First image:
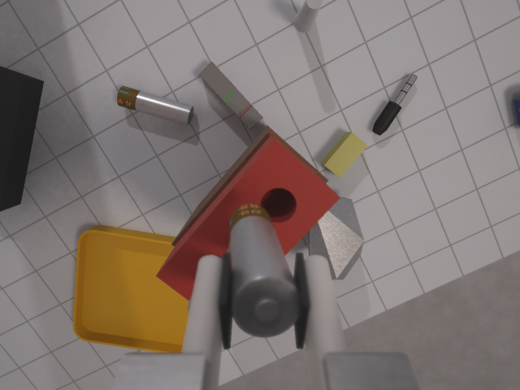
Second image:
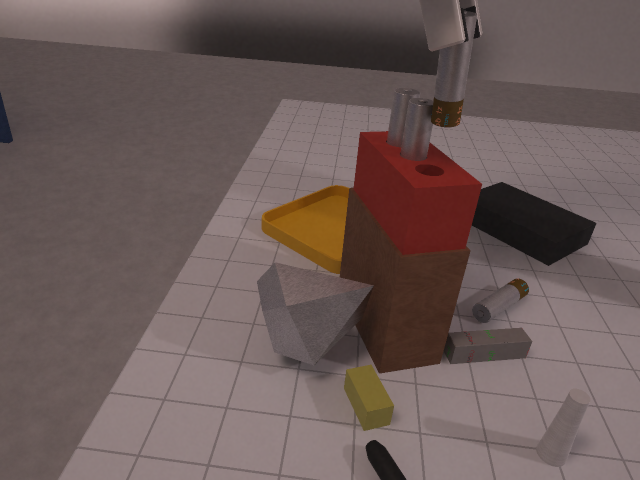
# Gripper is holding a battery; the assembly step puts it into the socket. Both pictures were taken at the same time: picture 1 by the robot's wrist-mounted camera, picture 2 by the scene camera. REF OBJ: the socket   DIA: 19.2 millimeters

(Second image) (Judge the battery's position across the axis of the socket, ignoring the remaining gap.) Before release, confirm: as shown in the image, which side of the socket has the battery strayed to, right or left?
Right

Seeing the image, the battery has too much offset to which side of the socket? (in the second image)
The right

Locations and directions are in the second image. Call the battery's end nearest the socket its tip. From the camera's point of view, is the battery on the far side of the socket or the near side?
The far side

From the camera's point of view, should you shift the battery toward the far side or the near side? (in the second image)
The near side

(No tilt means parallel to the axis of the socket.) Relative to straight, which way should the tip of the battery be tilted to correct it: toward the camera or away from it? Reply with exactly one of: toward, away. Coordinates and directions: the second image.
toward

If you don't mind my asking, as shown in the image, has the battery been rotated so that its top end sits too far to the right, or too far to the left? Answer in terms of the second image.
Its top end sits 3° too far to the left.

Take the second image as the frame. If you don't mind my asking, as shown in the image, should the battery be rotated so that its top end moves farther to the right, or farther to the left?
Its top end should move 3° farther to the right.

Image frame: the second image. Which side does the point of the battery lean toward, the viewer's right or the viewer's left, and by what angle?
The viewer's right, 3°
